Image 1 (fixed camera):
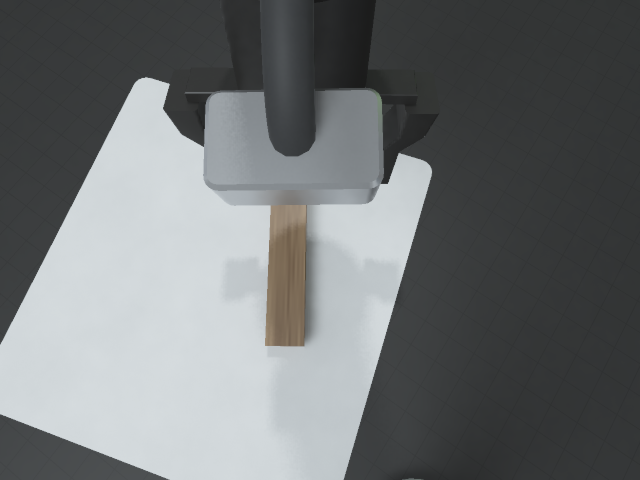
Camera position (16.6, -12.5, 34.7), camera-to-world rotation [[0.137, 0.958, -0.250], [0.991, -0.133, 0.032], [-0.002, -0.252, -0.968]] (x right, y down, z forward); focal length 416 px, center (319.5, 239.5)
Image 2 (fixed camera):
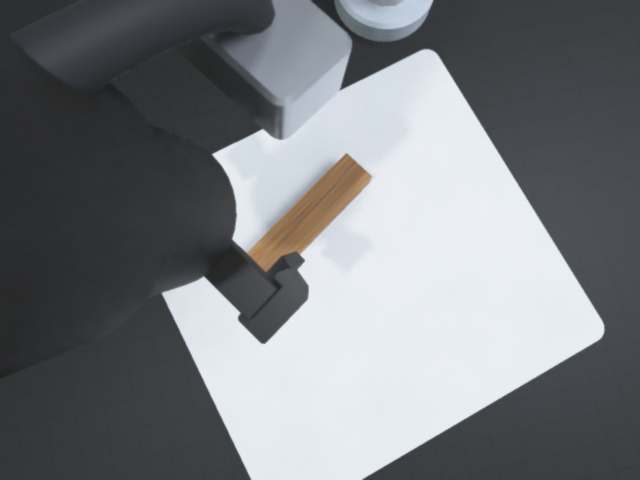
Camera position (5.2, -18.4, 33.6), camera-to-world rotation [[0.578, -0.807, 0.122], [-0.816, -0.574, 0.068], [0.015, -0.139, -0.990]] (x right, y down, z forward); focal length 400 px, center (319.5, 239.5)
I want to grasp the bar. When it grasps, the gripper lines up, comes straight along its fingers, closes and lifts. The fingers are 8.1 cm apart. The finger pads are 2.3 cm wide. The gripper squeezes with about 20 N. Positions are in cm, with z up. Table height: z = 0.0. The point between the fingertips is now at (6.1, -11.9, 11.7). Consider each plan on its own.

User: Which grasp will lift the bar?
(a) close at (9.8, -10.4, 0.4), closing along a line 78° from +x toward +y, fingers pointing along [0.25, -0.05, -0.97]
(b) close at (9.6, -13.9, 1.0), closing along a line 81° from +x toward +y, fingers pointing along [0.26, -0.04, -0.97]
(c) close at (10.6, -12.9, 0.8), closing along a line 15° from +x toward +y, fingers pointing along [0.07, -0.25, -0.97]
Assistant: (b)

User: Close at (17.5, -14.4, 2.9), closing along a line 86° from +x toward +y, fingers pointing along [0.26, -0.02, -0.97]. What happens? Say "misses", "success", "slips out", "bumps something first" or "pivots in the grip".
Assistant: misses

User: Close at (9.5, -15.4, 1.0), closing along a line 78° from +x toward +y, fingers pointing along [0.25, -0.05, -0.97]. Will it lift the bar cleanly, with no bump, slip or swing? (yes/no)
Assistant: yes

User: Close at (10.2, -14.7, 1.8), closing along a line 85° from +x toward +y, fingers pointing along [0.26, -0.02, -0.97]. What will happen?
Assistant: It's held firmly, and lifts cleanly.

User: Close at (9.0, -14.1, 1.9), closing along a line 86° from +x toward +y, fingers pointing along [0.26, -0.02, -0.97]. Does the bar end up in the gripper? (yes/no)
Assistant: yes
